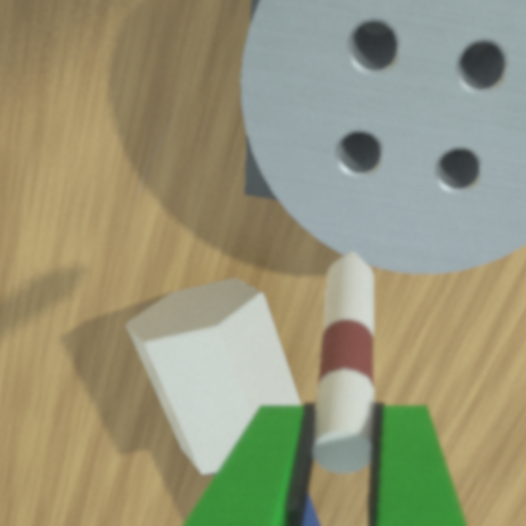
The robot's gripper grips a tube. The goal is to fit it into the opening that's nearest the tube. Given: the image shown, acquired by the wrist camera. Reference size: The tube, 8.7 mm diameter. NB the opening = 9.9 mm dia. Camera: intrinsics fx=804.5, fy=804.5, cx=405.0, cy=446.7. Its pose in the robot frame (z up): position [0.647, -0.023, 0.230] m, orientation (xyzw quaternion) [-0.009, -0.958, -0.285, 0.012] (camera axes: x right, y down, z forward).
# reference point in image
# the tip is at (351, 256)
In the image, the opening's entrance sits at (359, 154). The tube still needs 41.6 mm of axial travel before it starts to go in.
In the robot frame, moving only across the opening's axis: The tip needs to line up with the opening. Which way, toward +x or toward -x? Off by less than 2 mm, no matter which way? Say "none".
none
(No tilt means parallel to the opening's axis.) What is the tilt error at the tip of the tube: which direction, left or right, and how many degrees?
Left, 2°
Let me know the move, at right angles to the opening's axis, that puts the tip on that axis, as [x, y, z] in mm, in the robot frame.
[0.0, -2.2, 0.4]
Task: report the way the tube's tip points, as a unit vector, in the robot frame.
[0.00, -0.18, -0.98]
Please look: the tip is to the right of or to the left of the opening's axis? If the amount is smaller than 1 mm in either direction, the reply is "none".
none
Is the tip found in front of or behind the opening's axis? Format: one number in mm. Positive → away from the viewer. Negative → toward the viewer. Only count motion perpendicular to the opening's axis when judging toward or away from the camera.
2.2
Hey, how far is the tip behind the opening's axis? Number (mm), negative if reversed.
2.2
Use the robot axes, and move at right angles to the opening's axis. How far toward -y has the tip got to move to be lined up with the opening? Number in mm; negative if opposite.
2.2
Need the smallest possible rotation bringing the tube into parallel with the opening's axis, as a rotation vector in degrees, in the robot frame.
[0, 2, 0]
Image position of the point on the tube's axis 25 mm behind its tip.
(348, 332)
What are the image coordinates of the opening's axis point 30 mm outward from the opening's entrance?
(353, 217)
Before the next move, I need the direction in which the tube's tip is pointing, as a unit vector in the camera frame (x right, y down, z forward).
[-0.03, -0.69, 0.72]
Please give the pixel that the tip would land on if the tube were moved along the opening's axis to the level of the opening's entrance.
(360, 163)
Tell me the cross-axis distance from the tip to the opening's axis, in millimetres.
2.2 mm
